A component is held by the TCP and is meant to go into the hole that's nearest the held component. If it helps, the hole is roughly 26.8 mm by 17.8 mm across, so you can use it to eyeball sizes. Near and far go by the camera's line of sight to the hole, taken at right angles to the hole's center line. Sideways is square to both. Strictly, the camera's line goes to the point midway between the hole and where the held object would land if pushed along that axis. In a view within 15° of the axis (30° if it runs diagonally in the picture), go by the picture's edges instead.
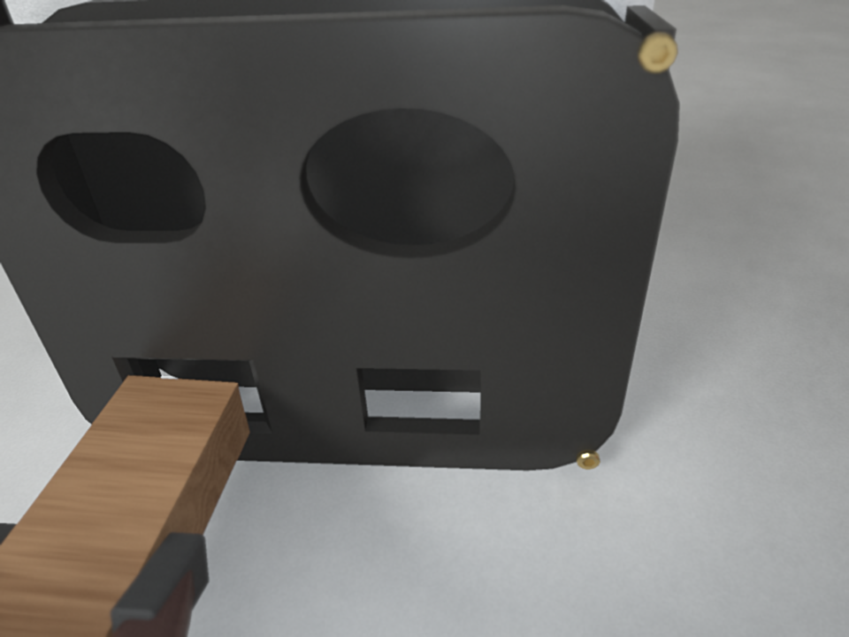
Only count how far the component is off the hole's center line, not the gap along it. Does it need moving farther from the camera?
Yes.
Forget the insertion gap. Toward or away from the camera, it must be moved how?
Away from the camera
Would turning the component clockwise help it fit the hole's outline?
No.
